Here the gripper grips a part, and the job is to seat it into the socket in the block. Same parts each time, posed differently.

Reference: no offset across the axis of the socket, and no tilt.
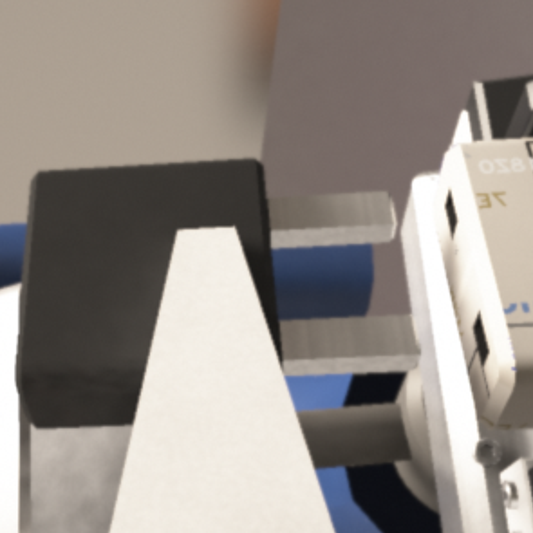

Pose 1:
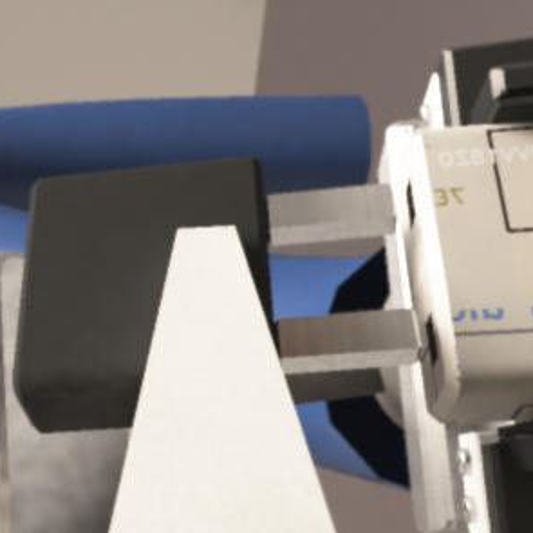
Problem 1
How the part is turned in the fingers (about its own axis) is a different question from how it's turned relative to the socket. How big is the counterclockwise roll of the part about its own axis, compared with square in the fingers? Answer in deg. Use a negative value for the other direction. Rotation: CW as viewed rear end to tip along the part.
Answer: 0
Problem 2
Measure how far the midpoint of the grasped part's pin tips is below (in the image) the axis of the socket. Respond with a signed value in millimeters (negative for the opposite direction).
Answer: -0.2
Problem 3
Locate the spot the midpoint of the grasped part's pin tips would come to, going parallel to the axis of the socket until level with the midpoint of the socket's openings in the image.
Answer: (425, 267)

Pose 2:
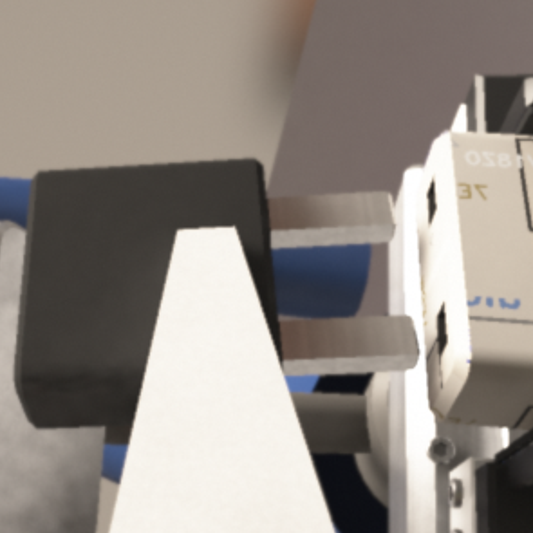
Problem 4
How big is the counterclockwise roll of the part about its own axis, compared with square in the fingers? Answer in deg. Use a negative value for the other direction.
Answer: 0
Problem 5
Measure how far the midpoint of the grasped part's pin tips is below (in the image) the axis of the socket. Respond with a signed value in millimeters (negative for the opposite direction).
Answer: 2.2
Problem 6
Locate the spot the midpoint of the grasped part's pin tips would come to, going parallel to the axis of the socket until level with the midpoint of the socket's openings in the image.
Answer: (431, 278)

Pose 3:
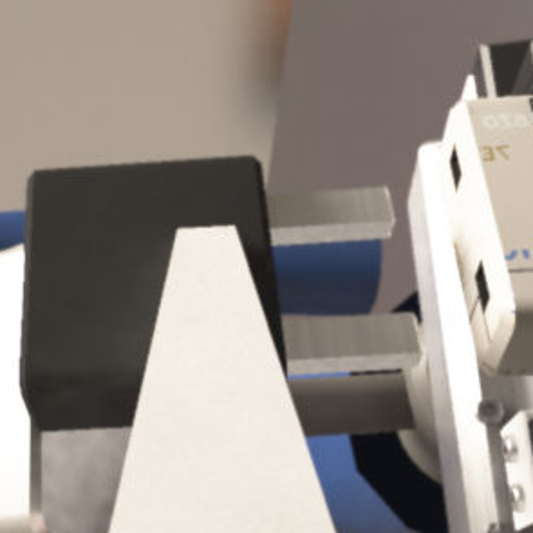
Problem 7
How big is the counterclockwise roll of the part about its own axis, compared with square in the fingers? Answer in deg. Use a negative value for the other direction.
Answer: -2
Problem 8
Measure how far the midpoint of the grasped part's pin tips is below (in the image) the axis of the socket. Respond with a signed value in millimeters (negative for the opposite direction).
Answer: 6.4
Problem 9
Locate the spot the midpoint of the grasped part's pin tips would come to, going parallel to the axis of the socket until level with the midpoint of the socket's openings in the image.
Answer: (475, 270)

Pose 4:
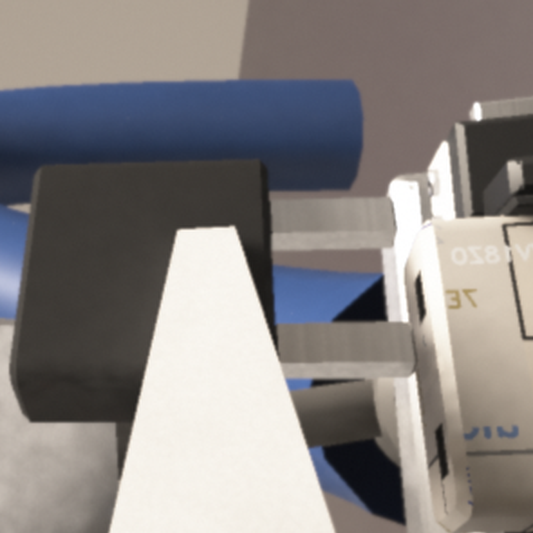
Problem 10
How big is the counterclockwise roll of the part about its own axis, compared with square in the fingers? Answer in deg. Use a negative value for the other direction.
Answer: 0
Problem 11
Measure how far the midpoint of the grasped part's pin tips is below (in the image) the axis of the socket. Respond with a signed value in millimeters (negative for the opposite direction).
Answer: -12.3
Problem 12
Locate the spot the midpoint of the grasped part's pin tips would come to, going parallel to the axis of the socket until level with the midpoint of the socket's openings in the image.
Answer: (418, 282)

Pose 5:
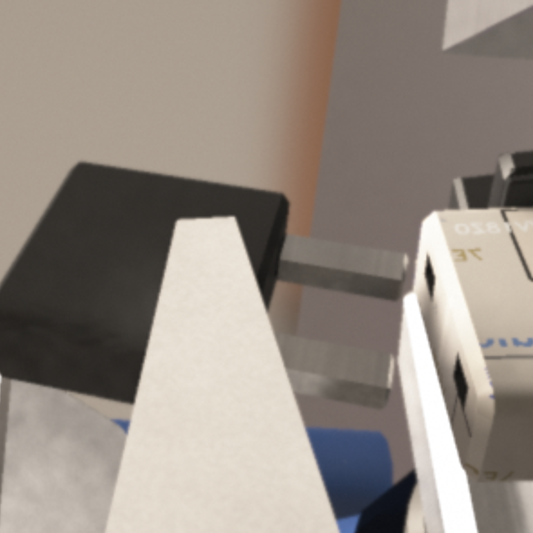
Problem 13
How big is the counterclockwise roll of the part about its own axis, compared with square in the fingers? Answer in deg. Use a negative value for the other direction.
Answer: 14
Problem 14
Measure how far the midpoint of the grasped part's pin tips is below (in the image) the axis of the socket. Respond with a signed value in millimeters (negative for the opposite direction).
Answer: 0.0
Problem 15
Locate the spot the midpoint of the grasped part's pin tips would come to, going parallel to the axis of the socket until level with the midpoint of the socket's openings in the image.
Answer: (444, 325)

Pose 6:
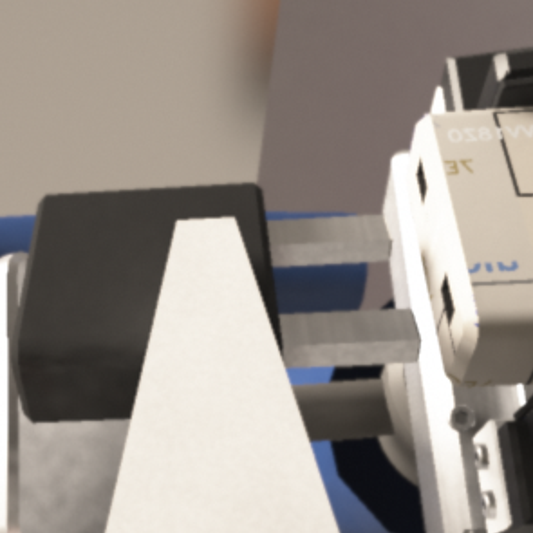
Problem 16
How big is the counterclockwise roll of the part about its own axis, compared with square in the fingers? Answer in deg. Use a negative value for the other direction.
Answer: 15
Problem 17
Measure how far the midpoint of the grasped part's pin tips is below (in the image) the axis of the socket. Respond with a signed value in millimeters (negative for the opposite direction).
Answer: 6.2
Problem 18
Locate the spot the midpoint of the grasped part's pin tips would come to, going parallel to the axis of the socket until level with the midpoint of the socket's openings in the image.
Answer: (442, 281)

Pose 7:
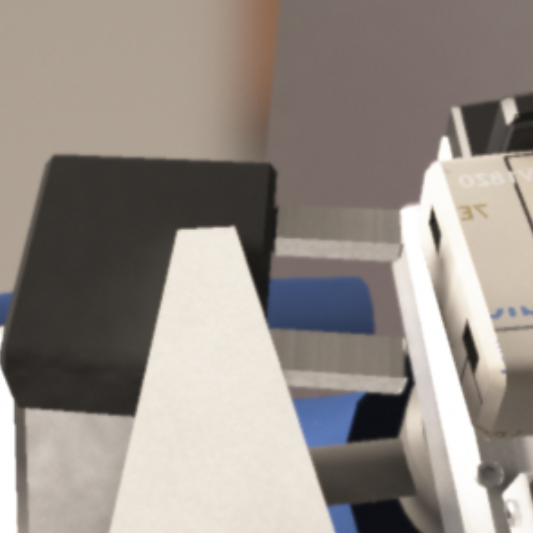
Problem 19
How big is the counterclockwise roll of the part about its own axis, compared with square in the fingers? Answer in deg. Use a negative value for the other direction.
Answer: 0
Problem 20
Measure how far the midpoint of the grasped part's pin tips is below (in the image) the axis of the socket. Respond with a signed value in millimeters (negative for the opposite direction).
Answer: 1.2
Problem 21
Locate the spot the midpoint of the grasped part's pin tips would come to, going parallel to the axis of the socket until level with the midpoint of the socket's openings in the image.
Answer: (457, 293)
